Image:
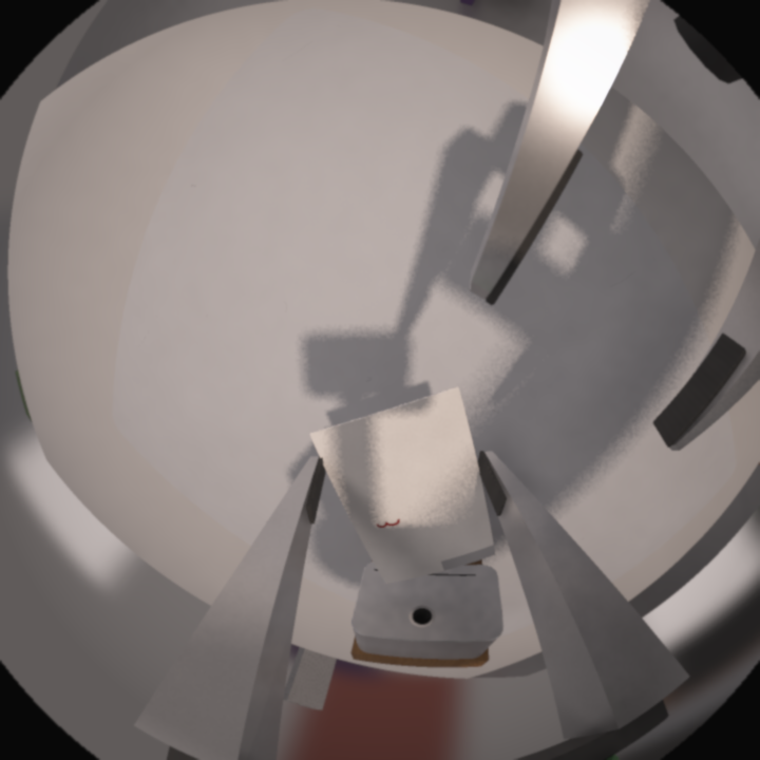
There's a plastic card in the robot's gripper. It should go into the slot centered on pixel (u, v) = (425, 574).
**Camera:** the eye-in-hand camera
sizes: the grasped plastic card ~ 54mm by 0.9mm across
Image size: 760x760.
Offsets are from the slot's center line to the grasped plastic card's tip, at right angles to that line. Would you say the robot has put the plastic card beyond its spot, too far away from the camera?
No
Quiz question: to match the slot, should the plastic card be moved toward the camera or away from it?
Away from it
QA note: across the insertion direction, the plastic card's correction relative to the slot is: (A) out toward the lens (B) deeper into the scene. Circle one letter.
B
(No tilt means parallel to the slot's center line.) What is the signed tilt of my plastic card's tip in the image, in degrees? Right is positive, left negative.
20°
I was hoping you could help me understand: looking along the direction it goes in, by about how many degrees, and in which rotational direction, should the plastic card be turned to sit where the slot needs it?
9° clockwise
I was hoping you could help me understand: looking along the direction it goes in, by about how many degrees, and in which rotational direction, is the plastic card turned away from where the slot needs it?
9° counterclockwise
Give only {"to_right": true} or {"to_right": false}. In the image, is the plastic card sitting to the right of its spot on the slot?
{"to_right": true}
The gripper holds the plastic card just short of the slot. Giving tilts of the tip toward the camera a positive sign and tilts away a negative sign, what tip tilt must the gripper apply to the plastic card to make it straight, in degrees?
-4°
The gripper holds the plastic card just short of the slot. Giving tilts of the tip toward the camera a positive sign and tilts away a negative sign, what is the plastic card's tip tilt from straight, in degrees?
+4°
